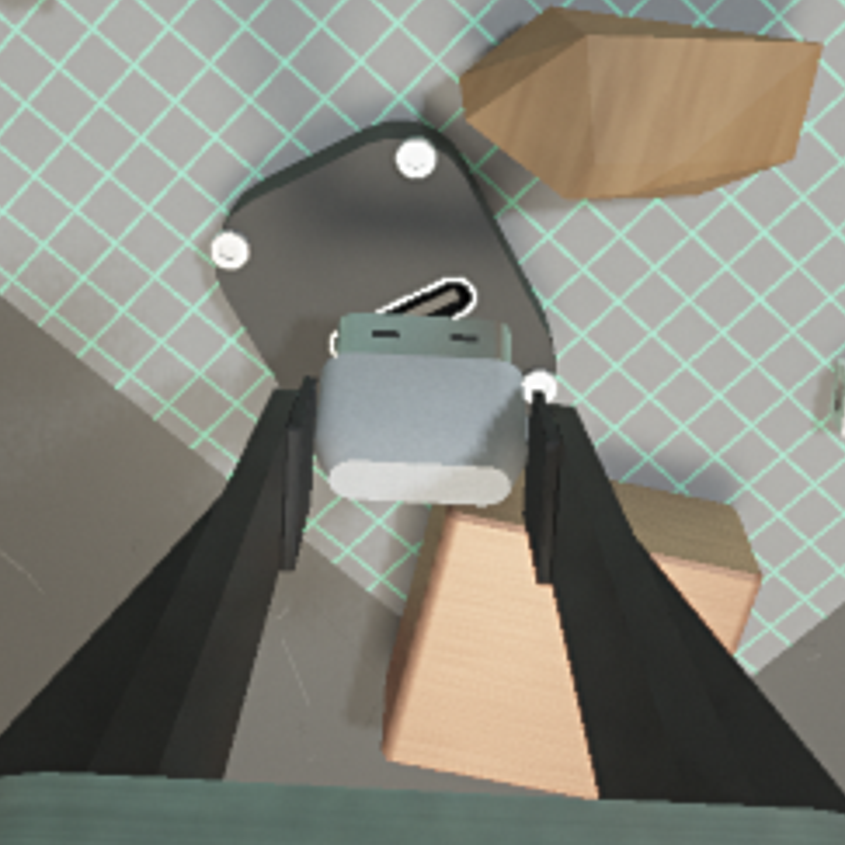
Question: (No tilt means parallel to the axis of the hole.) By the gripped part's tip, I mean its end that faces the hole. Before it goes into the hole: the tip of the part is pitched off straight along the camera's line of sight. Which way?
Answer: Toward the lens
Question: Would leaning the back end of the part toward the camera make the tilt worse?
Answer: No
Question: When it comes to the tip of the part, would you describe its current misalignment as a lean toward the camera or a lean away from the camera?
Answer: Toward
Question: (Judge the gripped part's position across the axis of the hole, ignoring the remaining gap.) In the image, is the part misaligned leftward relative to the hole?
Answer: No
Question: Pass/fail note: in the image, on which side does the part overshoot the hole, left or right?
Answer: Right
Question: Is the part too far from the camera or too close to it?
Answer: Too close to the camera, by 9.6 mm.
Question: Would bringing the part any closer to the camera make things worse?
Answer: Yes
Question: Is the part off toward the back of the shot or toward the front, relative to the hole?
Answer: Toward the front
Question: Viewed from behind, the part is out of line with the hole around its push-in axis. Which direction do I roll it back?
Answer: Counterclockwise
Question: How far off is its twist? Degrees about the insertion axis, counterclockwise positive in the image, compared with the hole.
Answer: -30.6
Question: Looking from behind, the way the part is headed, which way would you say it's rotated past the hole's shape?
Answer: Clockwise.
